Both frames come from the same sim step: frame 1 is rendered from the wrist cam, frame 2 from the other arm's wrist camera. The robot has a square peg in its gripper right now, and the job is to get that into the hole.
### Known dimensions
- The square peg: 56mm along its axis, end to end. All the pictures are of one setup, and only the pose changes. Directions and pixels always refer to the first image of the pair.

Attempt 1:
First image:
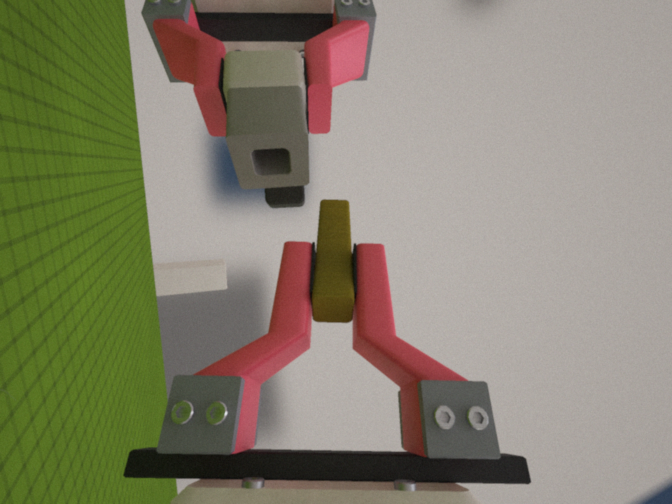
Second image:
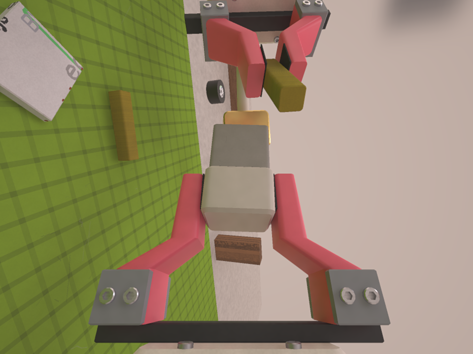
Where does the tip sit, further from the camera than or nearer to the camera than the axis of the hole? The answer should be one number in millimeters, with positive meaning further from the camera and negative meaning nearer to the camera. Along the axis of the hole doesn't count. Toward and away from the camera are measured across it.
25.4

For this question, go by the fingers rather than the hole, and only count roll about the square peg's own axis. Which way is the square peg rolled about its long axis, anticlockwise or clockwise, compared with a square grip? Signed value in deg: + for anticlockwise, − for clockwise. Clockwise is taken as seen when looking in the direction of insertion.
0

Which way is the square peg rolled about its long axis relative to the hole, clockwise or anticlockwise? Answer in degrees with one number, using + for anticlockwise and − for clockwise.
0

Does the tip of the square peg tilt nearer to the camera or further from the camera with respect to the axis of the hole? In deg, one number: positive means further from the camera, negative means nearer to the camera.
23

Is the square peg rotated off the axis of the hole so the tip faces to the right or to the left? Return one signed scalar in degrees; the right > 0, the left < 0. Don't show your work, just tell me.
8
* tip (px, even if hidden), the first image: (334, 211)
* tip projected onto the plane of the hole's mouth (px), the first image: (332, 198)
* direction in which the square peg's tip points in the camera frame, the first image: [0.01, -0.63, 0.78]

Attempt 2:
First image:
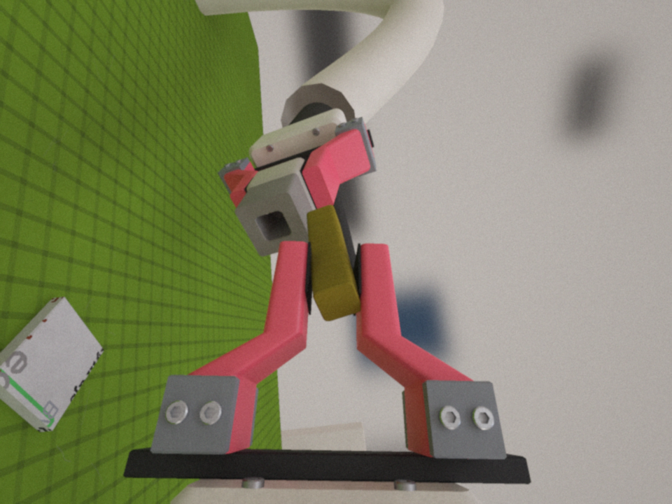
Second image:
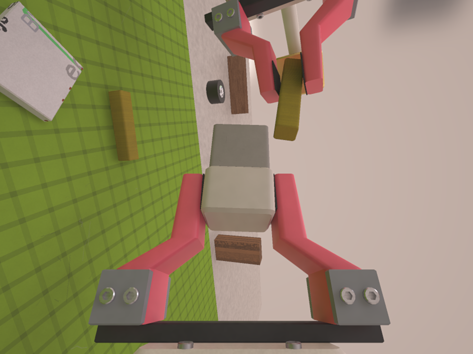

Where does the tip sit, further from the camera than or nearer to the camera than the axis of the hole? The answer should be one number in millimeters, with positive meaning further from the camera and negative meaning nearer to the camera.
-13.4

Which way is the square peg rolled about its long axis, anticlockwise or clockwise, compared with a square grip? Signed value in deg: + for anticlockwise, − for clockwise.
20

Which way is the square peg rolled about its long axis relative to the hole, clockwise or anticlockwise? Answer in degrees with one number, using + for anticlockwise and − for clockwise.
-2

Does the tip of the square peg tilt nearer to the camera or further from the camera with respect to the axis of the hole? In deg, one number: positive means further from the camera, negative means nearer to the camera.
4

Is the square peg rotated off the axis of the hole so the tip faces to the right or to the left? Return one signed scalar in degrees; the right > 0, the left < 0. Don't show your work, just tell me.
-8
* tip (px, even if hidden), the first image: (323, 220)
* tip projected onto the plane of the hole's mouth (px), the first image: (324, 215)
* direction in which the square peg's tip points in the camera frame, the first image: [-0.11, -0.53, 0.84]

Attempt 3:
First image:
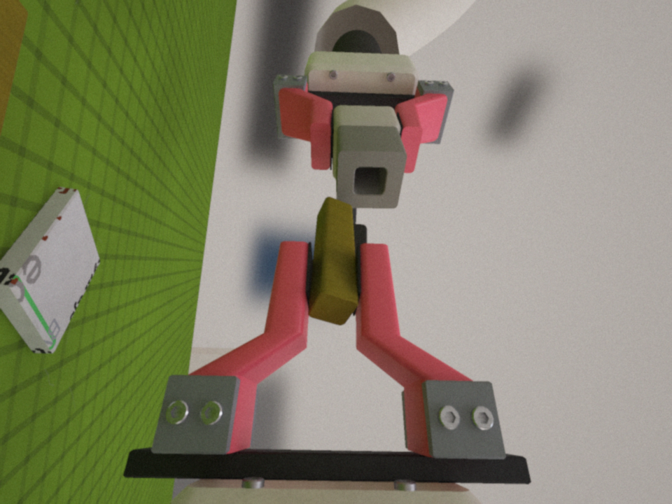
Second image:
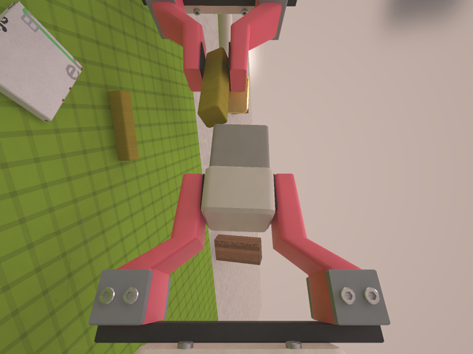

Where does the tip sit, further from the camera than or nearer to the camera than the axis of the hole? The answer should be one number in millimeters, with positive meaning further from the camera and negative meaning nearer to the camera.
9.4

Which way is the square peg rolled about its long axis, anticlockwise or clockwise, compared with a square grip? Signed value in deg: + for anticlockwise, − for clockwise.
-22

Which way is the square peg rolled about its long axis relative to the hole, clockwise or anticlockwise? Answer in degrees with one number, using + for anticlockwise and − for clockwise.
-22

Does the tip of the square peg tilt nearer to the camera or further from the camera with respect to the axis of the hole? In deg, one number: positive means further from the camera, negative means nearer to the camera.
5

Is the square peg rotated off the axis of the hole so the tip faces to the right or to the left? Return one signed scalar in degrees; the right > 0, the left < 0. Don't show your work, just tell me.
1
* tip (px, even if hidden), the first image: (334, 211)
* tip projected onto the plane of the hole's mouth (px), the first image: (334, 203)
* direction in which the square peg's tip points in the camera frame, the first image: [0.01, -0.63, 0.78]

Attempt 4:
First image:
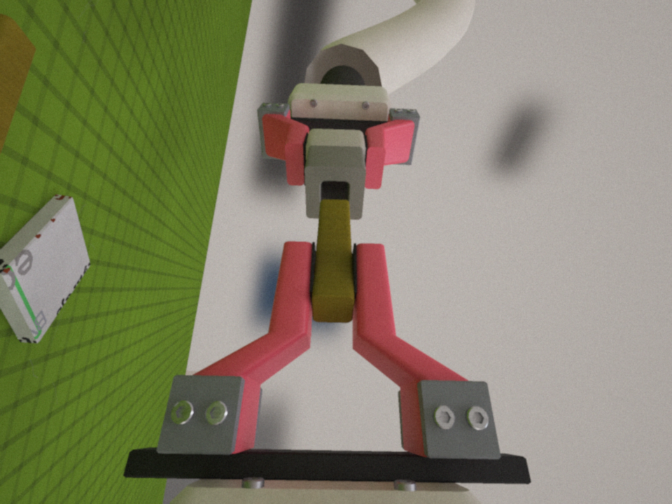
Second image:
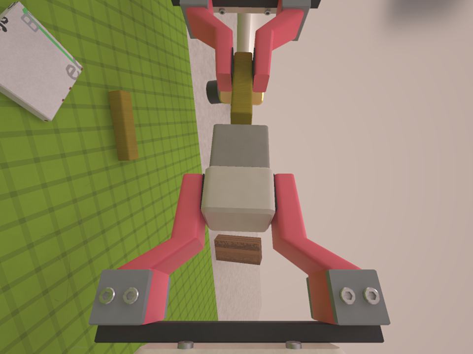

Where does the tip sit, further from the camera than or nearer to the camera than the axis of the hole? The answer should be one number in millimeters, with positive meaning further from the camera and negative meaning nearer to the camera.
0.0

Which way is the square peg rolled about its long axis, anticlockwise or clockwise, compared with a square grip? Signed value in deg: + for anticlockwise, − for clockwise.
0

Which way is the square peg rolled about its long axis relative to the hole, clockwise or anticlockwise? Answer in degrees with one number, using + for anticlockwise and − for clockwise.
0

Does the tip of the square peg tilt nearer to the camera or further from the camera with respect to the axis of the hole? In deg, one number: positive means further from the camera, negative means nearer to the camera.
0

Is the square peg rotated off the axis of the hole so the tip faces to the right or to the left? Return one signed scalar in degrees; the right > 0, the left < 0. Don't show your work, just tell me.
0
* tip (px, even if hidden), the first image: (334, 211)
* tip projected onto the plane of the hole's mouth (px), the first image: (334, 194)
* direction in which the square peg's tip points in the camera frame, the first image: [0.01, -0.63, 0.78]

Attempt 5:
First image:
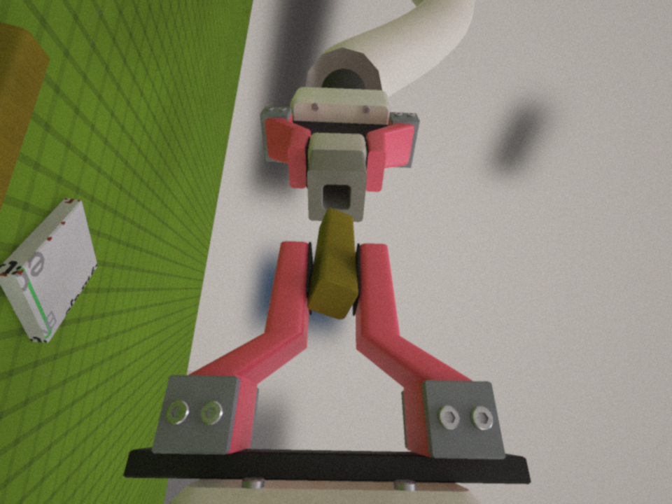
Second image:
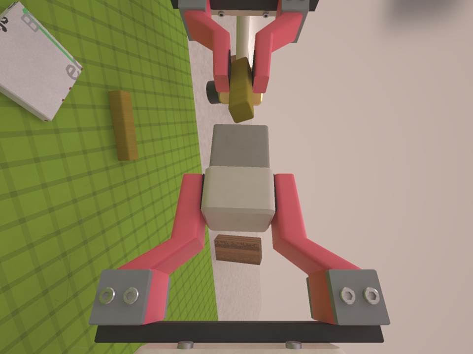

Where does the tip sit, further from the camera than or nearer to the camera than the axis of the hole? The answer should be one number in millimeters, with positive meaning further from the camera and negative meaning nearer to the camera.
2.8

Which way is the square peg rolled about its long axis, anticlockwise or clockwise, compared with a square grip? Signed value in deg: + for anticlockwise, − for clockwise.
-21

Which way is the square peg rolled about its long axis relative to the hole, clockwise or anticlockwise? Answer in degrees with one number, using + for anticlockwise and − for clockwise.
-21

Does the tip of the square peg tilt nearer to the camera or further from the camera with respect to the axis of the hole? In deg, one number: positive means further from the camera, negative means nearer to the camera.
10

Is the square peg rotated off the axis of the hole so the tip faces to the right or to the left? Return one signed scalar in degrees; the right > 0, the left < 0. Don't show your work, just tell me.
1
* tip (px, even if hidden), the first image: (336, 223)
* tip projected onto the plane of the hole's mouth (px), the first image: (336, 202)
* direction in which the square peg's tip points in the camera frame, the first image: [0.02, -0.48, 0.88]
